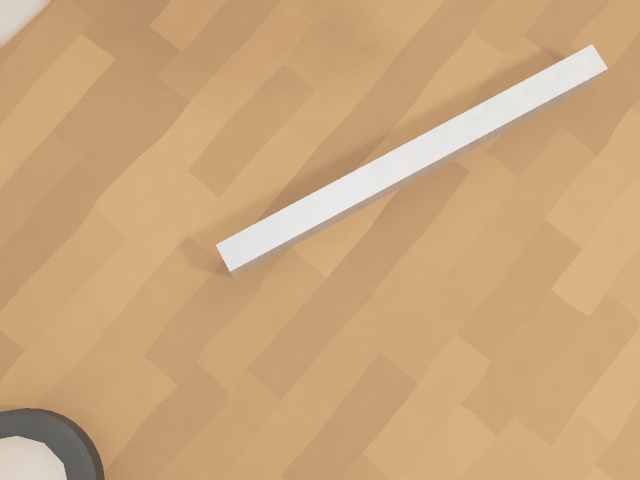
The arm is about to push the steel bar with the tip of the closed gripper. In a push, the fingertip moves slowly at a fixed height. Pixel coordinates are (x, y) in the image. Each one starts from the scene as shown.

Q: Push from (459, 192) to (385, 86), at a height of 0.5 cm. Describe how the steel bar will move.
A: It slides, and turns counterclockwise by about 35° (seen from above).

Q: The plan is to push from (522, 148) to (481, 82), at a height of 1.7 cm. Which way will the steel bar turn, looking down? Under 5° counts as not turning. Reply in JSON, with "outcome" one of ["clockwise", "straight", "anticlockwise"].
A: {"outcome": "anticlockwise"}

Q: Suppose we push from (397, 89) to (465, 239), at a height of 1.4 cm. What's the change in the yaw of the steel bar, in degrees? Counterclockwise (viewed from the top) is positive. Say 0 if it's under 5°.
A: -32
